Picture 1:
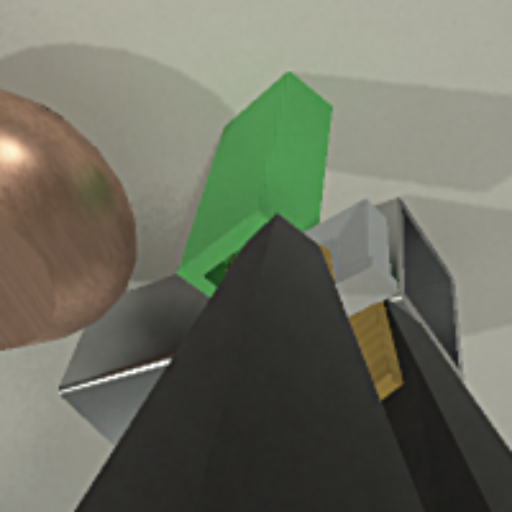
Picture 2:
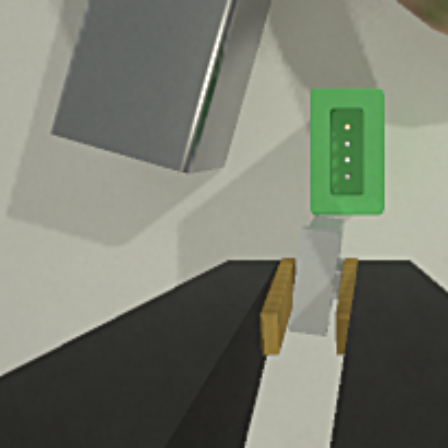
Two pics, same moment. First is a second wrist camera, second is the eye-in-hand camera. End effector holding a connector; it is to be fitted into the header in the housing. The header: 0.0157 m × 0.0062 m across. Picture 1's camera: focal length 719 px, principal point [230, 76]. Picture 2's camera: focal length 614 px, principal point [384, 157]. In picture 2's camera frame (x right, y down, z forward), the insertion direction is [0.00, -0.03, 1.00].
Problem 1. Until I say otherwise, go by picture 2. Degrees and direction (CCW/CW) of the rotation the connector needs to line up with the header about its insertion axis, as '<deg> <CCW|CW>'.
8 CCW

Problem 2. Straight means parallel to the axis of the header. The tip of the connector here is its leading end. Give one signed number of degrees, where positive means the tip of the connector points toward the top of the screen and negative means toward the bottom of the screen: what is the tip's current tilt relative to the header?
3

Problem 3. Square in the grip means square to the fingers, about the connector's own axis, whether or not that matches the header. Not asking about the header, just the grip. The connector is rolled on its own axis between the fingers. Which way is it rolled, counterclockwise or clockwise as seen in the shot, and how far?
Clockwise, 8°

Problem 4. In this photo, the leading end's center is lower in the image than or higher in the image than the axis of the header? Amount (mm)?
Lower, 19.0 mm
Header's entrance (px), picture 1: [243, 265]
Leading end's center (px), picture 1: [338, 228]
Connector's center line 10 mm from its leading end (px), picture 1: [337, 275]
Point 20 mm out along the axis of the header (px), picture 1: [221, 366]
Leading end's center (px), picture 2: [324, 257]
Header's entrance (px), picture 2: [346, 152]
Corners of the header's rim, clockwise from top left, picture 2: [329, 108], [364, 108], [364, 195], [329, 195]
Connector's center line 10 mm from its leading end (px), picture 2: [318, 273]
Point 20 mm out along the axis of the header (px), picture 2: [338, 155]
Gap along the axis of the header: 0.6 mm
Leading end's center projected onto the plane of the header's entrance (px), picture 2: [324, 257]
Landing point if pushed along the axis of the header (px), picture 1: [338, 226]
